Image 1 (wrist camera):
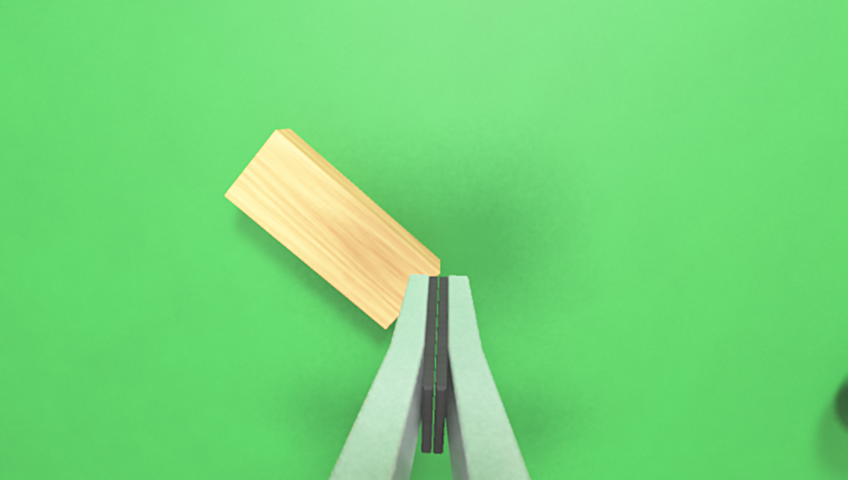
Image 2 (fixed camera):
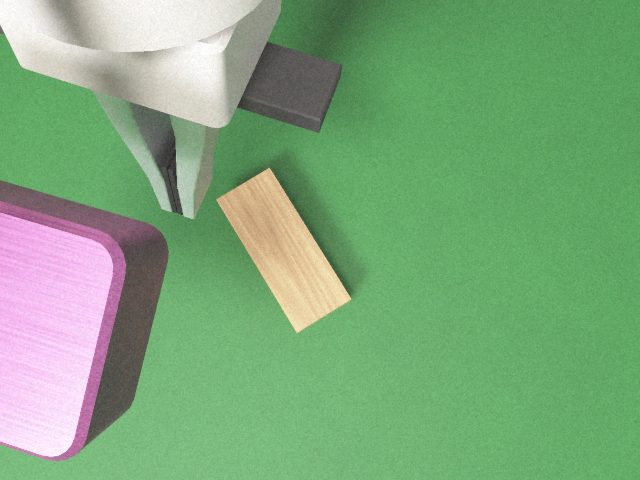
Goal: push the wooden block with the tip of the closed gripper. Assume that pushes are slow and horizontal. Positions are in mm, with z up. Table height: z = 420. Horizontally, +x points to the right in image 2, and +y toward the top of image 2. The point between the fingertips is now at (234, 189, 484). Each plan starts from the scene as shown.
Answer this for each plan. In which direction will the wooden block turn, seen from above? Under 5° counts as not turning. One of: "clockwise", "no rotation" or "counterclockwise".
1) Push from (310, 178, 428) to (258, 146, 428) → clockwise
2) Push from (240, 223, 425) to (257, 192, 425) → no rotation
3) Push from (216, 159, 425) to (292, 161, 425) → counterclockwise
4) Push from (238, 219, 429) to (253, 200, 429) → no rotation
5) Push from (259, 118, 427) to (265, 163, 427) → counterclockwise
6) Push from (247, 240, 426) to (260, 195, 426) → no rotation
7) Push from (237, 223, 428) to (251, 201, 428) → no rotation
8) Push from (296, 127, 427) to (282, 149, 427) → no rotation
